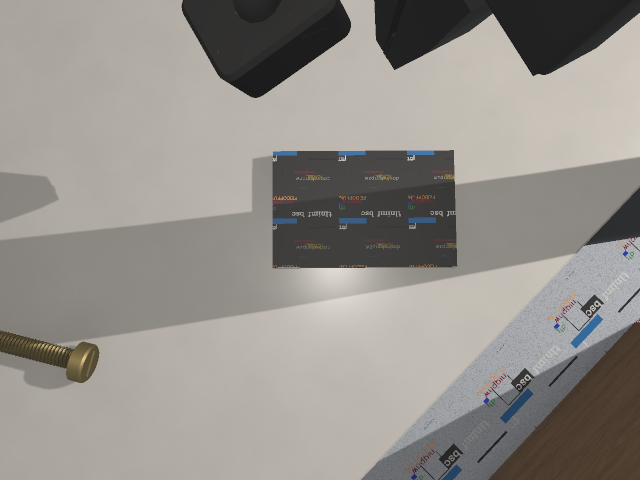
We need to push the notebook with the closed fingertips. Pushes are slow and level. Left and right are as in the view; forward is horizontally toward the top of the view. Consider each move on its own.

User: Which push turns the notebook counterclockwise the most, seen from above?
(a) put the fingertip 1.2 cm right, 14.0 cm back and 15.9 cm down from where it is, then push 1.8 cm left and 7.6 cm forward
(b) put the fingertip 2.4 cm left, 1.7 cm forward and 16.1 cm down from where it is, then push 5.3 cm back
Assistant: (b)
